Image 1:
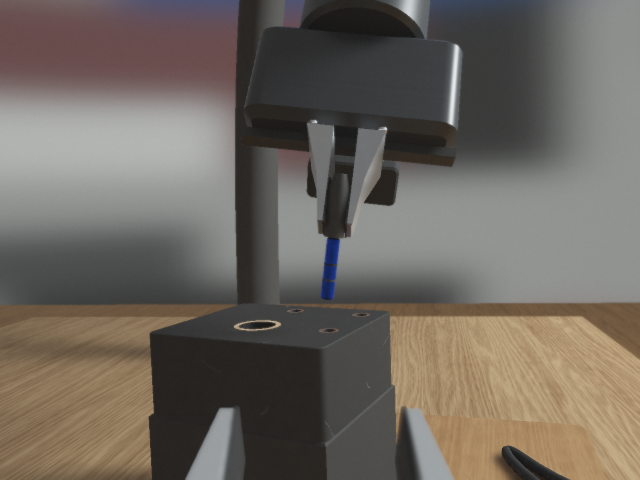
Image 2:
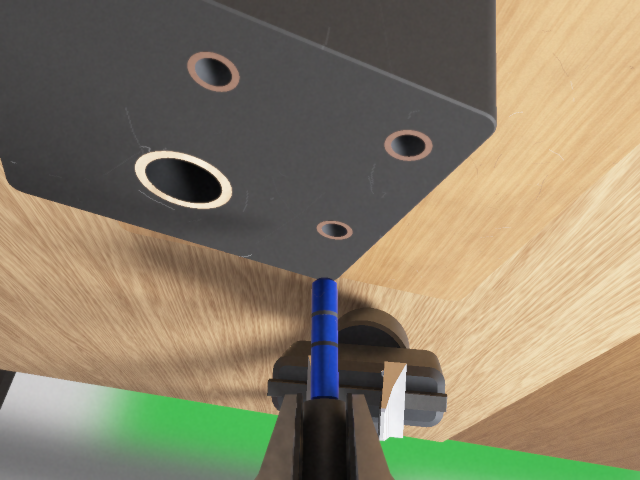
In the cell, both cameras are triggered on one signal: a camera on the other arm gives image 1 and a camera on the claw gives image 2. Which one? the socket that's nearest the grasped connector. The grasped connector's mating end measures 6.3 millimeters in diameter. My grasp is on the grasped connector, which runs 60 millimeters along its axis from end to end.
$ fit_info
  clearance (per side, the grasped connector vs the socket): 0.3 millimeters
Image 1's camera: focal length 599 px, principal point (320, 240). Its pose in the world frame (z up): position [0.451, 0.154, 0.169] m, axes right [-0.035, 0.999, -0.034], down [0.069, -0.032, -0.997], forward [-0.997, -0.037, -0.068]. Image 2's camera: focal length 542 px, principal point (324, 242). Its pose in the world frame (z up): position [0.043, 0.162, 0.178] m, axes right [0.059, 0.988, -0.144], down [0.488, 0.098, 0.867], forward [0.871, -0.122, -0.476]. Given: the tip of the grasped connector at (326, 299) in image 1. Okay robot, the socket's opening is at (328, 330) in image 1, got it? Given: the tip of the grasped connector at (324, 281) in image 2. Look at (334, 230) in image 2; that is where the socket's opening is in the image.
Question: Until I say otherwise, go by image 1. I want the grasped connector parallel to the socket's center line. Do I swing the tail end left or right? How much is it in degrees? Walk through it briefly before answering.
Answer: Tip at (326, 299)
50 mm back along its center line: (338, 195)
If it were straight, that would be at (323, 194)
The difference has a component of 15.1 px right
At about 2.11 px/mm, that's 15.1 / 2.11 = 7.2 mm
Its tail end leans asin(7.2 / 50) = 8° that way, so its tip points left
=> Left, 8°
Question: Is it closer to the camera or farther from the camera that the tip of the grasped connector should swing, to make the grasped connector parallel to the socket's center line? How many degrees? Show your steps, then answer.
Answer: If it were straight, the grasped connector would be seen about 80° from end-on
It's seen about 79° from end-on
Its tail end leans 80 - 79 = 1° closer to the camera, so its tip points farther from the camera
=> Closer, 1°
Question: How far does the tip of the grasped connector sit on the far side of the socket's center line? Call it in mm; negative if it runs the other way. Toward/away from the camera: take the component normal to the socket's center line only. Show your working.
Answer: Image 1: tip at (326, 299), socket at (328, 330)
Image 2: tip at (324, 281), socket at (334, 230)
Let g be the gap along the axis, d the offset away from image 1's camera, and s the offset to the right in image 1
s ≈ -0.4 mm
In image 1 it looks 15.0 mm out along the axis: 0.98 g + 0.22 d = 15.0
In image 2 it looks 13.0 mm out along the axis: 0.87 g - 0.49 d - 0.07 s = 13.0
Solving: g = 15.2 mm, d = 0.5 mm
=> +0.5
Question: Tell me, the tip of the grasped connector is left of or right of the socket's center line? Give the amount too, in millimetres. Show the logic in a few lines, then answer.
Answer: Tip at (326, 299), socket at (328, 330)
Gap along the axis ≈ 15.3 mm
Pushed straight in, it lands at (327, 330)
Its miss has a component of 0.9 px left
Scale that way ≈ 2.08 px/mm
Offset = 0.9 / 2.08 = 0.4 mm
=> Left, 0.4 mm
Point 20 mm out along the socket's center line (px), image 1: (327, 289)
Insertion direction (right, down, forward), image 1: [0.03, 1.00, 0.07]
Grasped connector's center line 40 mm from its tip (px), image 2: (324, 450)
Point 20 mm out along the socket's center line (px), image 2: (323, 299)
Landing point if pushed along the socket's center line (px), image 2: (332, 229)
